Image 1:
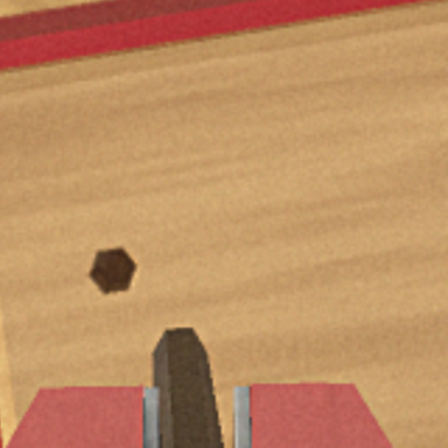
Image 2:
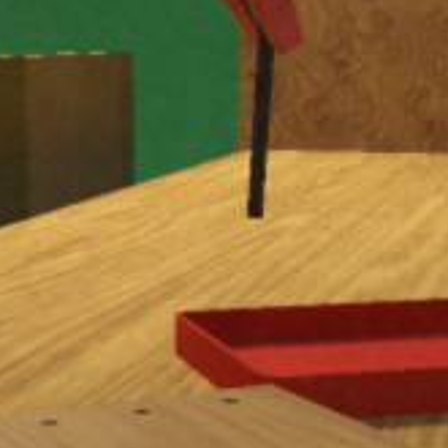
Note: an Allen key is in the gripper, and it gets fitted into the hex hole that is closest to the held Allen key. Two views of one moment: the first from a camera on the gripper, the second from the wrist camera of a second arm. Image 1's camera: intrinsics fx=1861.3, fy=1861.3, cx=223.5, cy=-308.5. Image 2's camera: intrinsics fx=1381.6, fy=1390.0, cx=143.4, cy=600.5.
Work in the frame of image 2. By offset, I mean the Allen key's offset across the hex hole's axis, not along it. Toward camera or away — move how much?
4.4 mm away from the camera.
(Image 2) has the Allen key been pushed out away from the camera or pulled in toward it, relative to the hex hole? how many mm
pulled in toward the camera, 4.4 mm
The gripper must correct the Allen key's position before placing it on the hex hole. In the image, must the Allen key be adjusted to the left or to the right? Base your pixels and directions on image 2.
To the left
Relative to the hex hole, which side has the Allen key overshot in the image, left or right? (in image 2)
Right
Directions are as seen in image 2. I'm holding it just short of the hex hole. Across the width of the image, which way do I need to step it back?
To the left.
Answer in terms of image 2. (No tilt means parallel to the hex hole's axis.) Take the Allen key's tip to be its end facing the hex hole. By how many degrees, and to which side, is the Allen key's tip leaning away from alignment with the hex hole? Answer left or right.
2 degrees, left
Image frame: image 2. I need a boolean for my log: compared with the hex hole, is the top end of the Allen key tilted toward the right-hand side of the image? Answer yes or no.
yes
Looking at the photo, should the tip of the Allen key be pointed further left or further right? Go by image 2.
It should be pointed further right.
